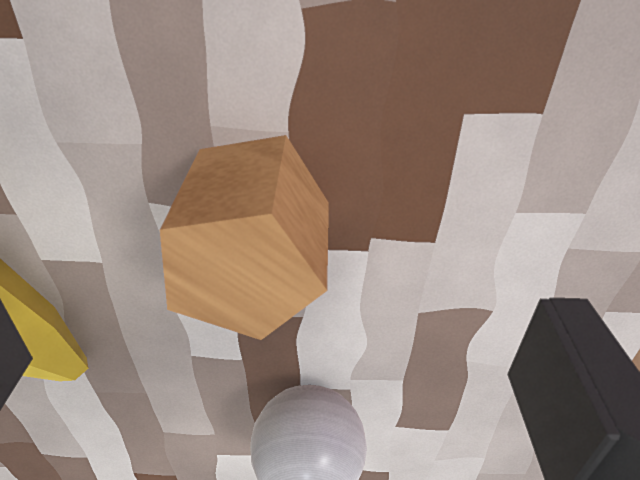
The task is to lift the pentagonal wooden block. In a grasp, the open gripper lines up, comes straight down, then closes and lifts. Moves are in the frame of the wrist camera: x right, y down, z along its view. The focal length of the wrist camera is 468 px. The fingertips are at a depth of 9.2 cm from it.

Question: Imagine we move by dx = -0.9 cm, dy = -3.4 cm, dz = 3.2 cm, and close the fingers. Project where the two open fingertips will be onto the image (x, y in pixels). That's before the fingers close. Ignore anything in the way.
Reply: [58, 172] and [434, 184]

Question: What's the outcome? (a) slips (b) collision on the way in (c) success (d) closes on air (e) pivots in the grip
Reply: c
